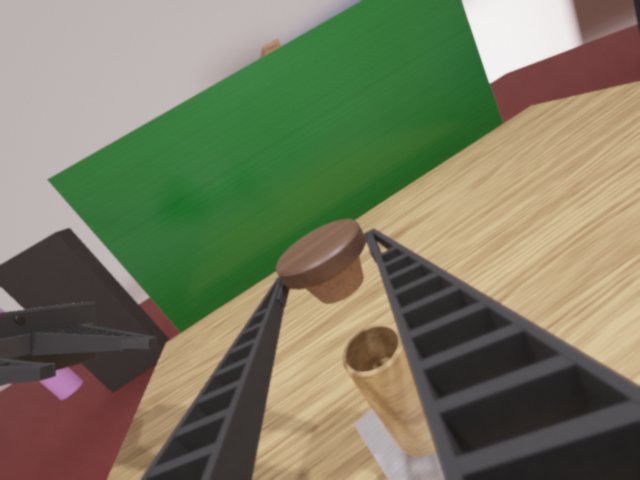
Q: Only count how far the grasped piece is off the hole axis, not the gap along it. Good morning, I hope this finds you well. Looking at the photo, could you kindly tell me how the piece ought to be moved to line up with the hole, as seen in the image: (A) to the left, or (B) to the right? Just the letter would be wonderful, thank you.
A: A
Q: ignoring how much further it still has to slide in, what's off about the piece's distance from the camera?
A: it's too close
